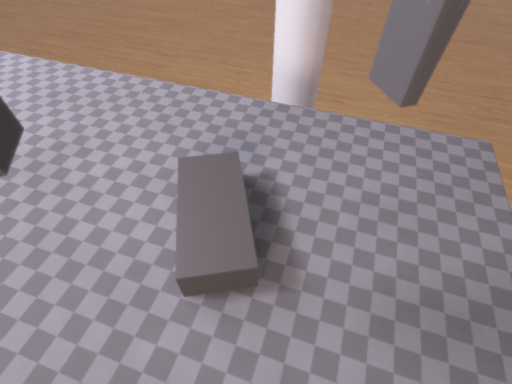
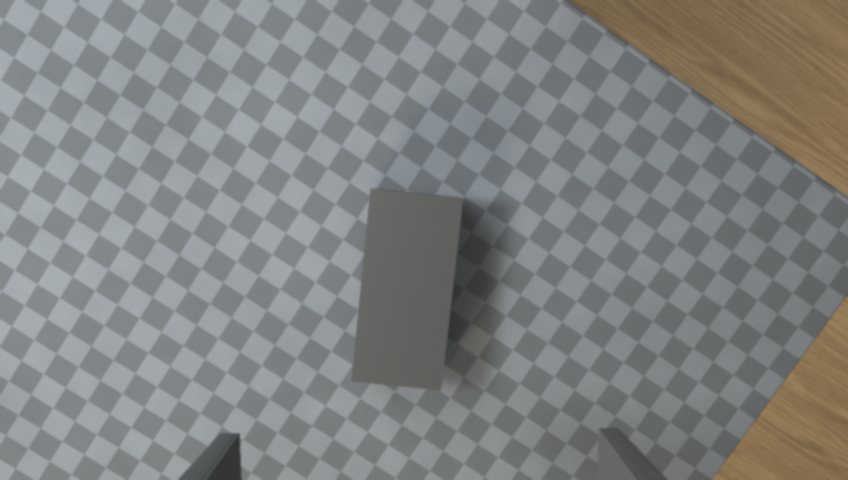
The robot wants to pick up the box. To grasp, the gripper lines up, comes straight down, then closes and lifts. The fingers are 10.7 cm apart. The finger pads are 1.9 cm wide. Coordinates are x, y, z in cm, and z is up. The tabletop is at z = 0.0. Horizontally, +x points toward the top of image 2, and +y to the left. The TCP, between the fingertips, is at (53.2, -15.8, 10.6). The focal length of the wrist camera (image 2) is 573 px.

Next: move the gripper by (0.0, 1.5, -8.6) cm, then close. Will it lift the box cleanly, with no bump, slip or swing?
Yes.

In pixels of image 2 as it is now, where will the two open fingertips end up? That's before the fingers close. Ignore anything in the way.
(266, 371) and (505, 368)

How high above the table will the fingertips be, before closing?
2.0 cm

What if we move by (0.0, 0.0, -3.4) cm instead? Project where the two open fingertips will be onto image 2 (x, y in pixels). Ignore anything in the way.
(270, 417) and (568, 412)
